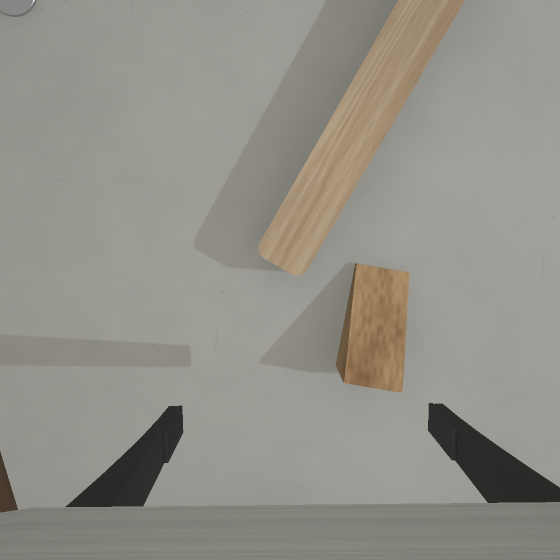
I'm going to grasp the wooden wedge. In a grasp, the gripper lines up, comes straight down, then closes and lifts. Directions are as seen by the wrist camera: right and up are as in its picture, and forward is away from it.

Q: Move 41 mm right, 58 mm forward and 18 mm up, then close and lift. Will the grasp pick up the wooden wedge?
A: Yes

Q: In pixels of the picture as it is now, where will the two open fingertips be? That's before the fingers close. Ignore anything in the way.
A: [286, 346] and [462, 345]

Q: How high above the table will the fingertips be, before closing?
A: 8 mm

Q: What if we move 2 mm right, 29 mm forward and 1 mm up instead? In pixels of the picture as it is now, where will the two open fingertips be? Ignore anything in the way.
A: [203, 394] and [408, 392]

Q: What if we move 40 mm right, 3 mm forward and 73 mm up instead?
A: [288, 228] and [527, 226]
